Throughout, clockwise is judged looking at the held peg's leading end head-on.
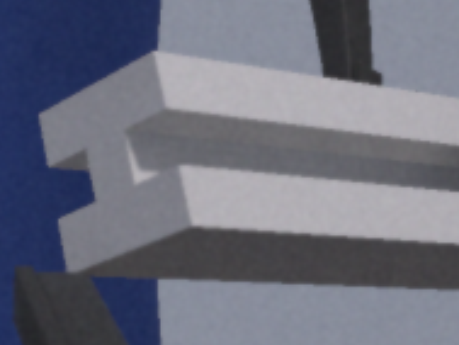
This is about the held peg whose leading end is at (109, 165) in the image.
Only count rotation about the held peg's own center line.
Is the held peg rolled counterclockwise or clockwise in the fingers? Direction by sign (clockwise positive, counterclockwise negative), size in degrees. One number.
-7
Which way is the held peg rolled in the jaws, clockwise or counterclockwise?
Counterclockwise
